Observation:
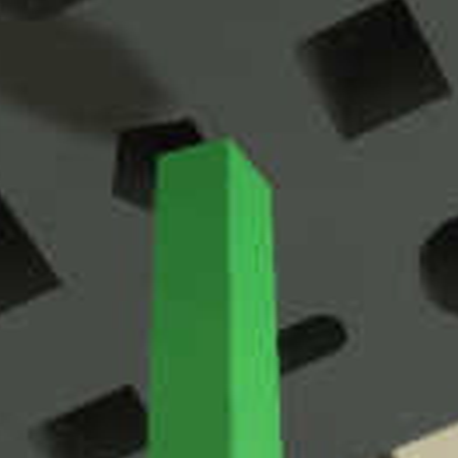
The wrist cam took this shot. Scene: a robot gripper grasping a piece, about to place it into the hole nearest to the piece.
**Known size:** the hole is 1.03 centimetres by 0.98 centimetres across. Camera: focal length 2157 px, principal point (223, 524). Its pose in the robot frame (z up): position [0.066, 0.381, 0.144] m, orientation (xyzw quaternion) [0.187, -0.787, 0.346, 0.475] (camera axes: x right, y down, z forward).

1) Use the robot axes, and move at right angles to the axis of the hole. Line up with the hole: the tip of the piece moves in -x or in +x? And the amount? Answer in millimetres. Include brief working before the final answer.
Move right ≈ -3.7 mm, along [-0.53, 0.06, 0.85]
Move away from the camera ≈ 2.5 mm, along [-0.84, 0.09, -0.53]
x: -3.7 × -0.53 + 2.5 × -0.84 = -0.1 mm
Answer: -x, 0.1 mm
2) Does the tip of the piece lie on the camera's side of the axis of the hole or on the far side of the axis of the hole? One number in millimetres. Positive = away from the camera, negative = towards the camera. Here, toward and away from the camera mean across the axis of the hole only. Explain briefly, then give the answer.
Tip at (208, 183), hole at (165, 168)
Gap along the axis ≈ 6.5 mm
Pushed straight in, it lands at (209, 146)
Its miss has a component of 25.4 px towards the camera
Scale that way ≈ 10.28 px/mm
Offset = 25.4 / 10.28 = 2.5 mm
Answer: -2.5
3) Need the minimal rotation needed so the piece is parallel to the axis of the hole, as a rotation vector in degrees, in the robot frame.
[0, 0, -3]
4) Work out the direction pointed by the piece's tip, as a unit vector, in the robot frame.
[-0.05, -1.00, 0.00]
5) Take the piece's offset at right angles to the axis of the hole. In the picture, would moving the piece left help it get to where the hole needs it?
Yes
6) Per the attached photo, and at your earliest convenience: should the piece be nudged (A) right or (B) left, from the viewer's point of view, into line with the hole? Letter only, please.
B
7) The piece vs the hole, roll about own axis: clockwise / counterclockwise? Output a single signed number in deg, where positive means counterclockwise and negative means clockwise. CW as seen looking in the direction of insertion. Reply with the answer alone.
7
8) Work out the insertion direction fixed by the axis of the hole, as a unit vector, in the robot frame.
[-0.10, -0.99, 0.00]
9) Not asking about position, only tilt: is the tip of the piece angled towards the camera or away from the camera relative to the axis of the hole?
Towards
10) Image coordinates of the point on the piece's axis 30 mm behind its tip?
(208, 404)
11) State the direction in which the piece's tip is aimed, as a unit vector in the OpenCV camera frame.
[-0.01, -0.66, 0.75]
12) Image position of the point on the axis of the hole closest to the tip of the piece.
(162, 206)
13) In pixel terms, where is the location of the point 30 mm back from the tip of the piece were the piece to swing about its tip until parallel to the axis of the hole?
(199, 388)
